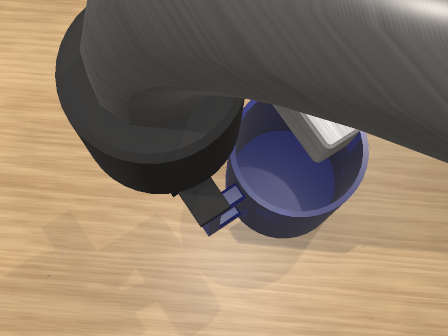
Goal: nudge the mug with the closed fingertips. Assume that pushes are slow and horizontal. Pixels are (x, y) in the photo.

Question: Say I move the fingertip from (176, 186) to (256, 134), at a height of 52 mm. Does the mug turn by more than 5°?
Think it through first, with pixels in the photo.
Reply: In the photo, it goes mostly right.
The center of mass is at (281, 174).
The push's line passes above the center of mass.
Pushing right, above the center of mass, turns it clockwise.
Answer: Yes.
